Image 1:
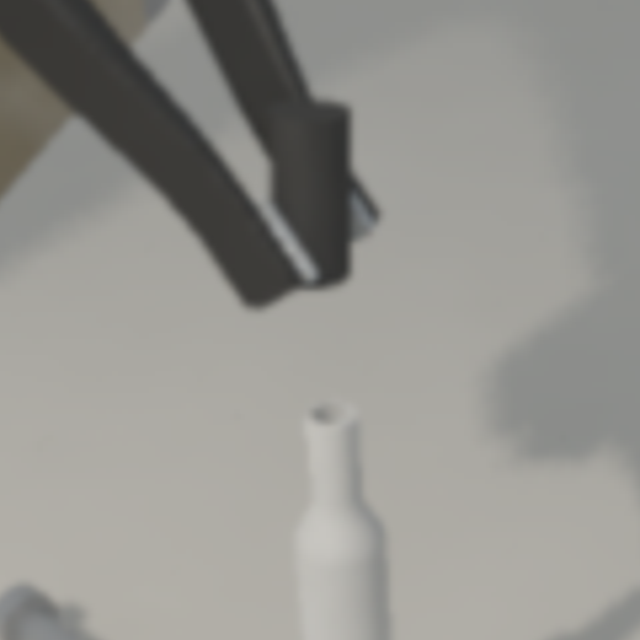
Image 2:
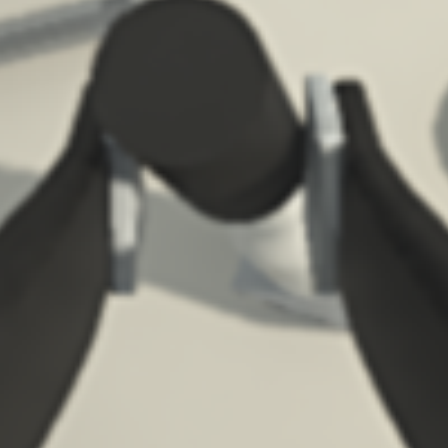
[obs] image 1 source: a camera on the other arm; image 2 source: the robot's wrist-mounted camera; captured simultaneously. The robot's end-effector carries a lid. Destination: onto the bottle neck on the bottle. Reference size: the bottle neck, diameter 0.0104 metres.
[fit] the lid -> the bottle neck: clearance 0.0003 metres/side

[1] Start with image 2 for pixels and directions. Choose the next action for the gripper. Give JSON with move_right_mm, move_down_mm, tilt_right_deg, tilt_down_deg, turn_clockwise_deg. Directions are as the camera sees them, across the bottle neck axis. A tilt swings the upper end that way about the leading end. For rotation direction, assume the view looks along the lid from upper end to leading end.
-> {"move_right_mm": 0.0, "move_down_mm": -2.5, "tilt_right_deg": 2, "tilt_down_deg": 2, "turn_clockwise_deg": 0}
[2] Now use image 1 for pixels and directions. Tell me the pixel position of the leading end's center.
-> (312, 275)
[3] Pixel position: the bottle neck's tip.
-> (332, 413)
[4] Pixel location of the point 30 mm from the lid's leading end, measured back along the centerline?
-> (309, 117)
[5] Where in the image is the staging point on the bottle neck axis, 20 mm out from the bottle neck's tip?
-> (325, 321)
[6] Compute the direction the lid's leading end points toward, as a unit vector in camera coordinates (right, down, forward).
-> [-0.02, 0.87, 0.49]
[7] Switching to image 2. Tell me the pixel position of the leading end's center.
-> (239, 154)
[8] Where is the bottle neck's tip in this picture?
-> (267, 175)
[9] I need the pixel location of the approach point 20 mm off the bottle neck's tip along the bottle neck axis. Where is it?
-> (249, 146)
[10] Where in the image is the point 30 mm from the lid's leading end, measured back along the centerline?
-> (180, 80)
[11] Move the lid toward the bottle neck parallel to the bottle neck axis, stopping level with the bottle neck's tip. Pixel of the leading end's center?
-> (267, 194)
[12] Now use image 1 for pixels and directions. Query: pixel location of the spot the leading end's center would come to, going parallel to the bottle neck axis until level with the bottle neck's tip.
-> (322, 410)
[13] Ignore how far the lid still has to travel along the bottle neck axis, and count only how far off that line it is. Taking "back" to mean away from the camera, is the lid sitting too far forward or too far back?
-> too far back
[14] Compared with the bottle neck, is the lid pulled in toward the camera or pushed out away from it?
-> Pushed out
